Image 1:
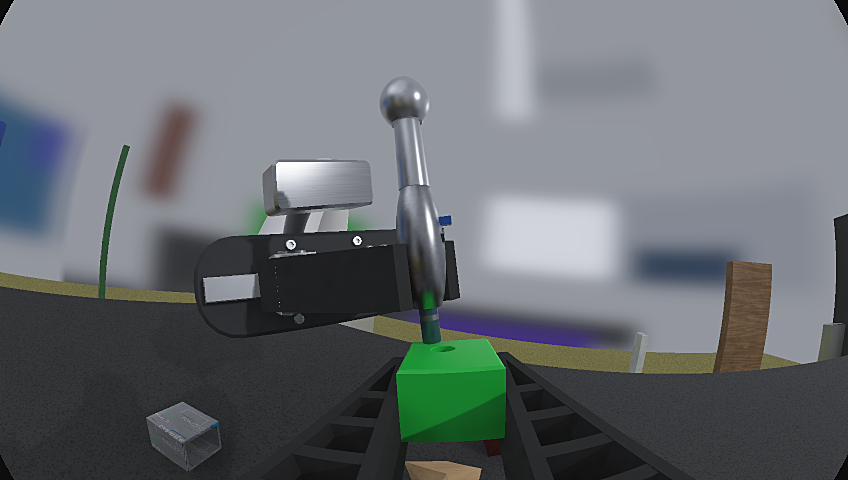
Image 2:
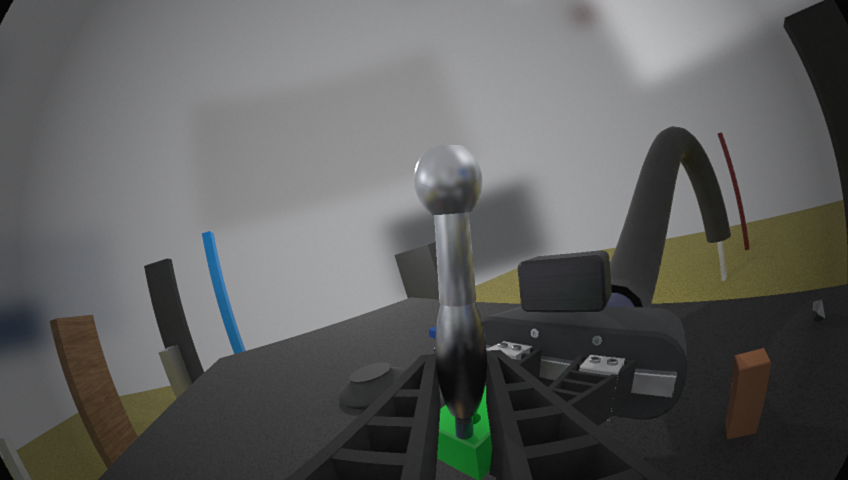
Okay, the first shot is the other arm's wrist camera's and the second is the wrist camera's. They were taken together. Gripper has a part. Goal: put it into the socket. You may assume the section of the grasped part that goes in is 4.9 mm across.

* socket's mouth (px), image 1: (442, 348)
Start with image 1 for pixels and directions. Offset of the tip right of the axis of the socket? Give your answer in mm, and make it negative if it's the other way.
-2.6
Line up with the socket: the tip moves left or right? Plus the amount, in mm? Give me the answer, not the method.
right, 2.6 mm
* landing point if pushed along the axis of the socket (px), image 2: (464, 434)
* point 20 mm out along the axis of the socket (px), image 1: (438, 265)
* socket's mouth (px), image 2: (471, 418)
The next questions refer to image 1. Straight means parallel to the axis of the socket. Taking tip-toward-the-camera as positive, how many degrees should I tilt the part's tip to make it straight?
3 degrees
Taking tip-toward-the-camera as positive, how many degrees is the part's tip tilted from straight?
-3 degrees
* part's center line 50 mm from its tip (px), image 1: (410, 153)
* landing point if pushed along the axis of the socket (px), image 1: (432, 342)
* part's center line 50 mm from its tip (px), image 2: (454, 256)
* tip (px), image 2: (464, 434)
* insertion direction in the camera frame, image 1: [0.05, 0.99, -0.12]
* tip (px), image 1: (432, 341)
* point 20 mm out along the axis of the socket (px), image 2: (463, 363)
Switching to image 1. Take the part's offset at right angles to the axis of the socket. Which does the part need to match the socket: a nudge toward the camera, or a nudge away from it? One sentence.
It needs a nudge toward the camera.
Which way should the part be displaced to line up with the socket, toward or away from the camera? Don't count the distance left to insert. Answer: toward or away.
toward
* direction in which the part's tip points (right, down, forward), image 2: [0.09, 0.99, 0.11]
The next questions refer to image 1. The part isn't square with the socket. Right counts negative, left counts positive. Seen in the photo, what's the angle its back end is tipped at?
4°
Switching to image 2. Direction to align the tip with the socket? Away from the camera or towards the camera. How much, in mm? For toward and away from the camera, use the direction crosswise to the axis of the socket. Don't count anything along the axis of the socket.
away, 6.8 mm
